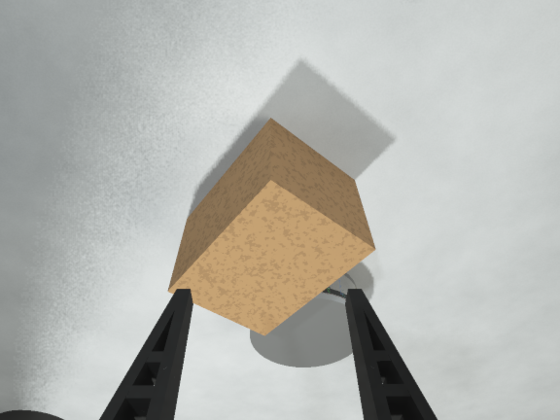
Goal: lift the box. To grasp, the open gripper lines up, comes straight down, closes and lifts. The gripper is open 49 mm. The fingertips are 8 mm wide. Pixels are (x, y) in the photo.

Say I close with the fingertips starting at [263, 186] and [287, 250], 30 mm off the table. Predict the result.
A finger hits the box on the way in.
